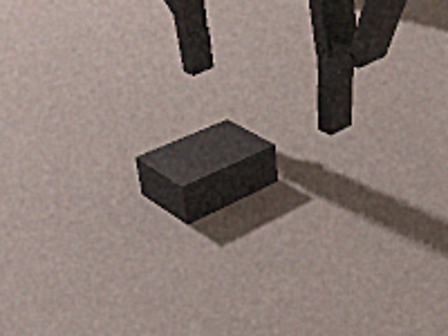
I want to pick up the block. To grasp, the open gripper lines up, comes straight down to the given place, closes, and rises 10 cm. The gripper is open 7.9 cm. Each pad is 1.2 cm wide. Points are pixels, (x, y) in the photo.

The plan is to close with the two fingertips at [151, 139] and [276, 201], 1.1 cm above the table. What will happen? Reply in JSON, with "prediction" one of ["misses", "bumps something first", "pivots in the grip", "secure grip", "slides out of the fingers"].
{"prediction": "secure grip"}
